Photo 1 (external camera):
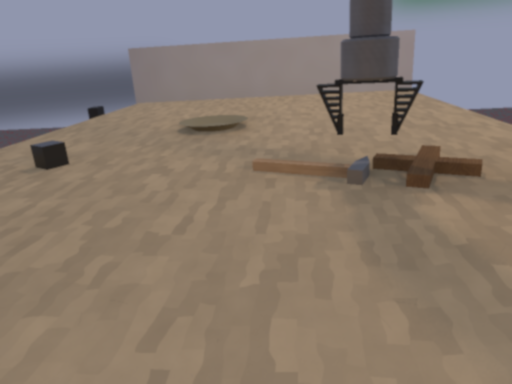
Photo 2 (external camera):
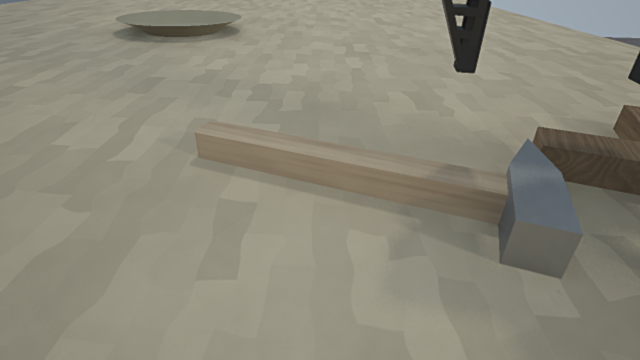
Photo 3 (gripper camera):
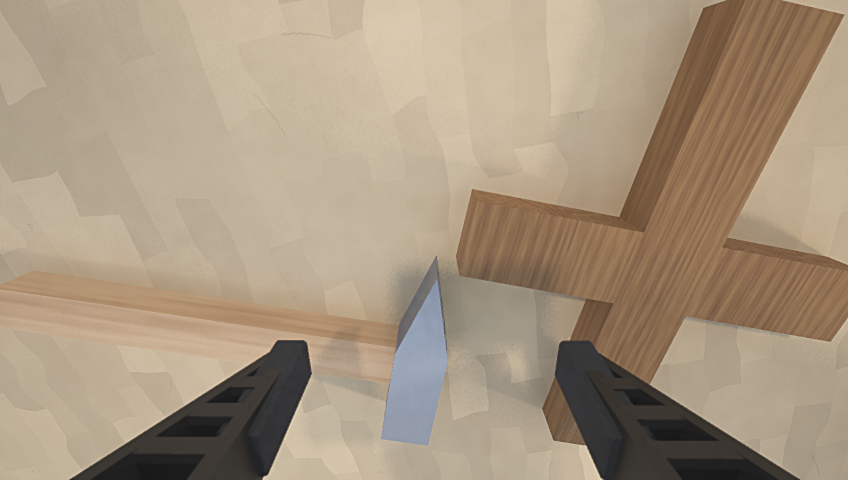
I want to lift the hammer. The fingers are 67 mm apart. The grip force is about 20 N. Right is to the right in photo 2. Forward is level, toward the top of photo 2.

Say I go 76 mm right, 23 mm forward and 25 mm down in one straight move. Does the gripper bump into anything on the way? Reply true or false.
false
